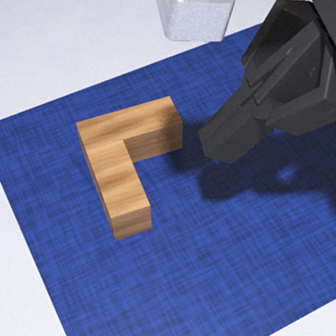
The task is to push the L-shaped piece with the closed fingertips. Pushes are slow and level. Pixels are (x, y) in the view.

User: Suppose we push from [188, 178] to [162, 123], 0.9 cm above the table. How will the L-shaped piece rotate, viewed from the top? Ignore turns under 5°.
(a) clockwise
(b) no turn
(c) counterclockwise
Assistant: c
